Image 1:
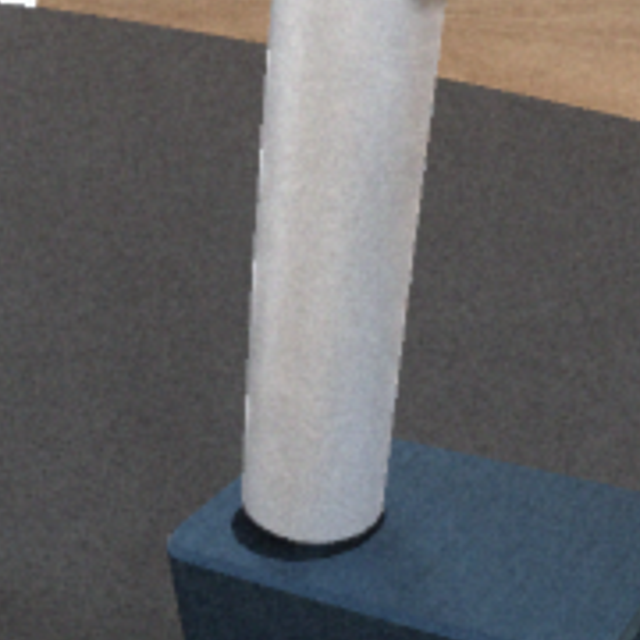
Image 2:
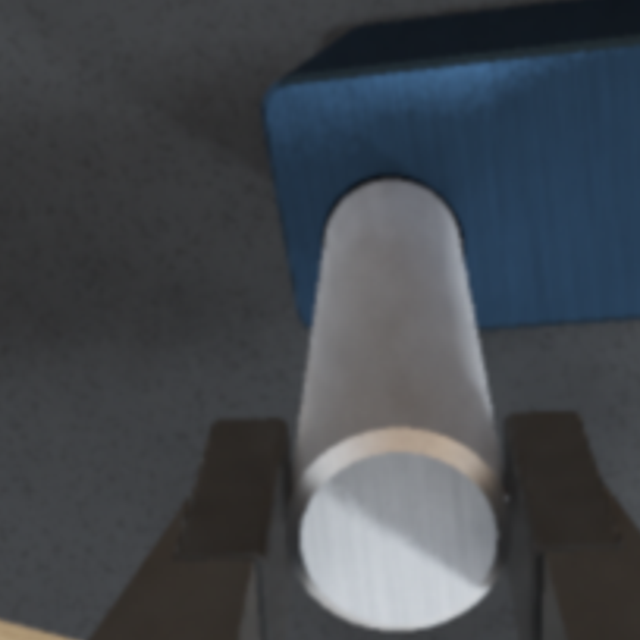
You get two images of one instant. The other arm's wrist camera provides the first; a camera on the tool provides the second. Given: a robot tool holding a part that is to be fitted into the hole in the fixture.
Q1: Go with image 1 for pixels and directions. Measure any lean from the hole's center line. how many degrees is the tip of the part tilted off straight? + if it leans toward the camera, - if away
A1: -7°

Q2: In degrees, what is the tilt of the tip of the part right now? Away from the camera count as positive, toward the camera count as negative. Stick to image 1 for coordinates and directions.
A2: +7°

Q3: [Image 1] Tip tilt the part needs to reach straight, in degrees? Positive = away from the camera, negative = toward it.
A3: -7°

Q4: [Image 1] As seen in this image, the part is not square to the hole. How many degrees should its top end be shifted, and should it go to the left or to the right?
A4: 9 degrees, to the left

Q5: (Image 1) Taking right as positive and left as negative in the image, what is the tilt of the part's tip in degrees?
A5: -9°

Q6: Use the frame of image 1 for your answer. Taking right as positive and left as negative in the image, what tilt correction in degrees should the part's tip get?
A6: 9°
